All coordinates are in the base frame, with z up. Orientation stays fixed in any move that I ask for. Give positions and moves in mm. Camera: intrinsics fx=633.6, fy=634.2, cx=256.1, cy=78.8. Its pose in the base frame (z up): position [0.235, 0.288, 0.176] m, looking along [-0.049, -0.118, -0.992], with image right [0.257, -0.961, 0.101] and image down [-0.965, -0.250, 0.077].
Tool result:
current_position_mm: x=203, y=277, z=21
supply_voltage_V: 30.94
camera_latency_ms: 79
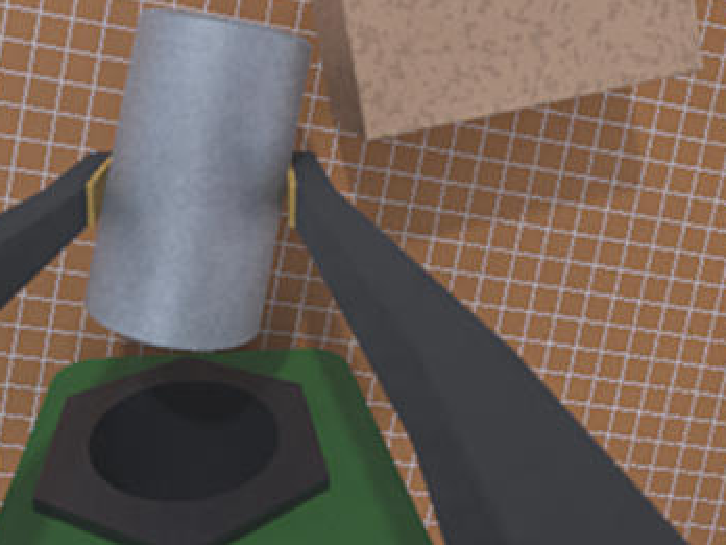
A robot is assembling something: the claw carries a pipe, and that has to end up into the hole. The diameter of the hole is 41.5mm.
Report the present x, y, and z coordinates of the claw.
x=203, y=277, z=21

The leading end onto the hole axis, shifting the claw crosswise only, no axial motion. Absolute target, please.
x=204, y=274, z=26

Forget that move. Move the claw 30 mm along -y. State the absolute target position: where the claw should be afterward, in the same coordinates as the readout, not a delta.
x=203, y=247, z=21
